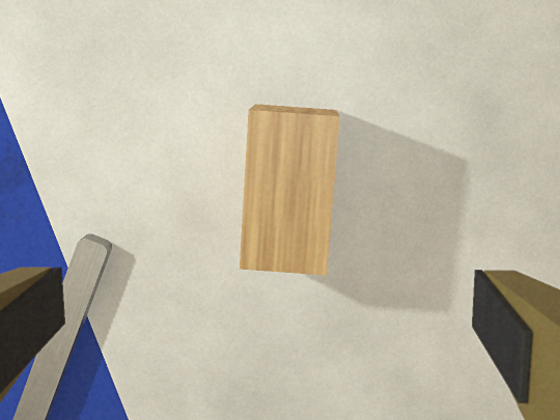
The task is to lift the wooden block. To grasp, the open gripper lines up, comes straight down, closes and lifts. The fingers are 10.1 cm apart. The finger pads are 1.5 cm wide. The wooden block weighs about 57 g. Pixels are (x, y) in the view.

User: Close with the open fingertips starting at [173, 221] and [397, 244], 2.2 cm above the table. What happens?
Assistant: It's held firmly, and lifts cleanly.
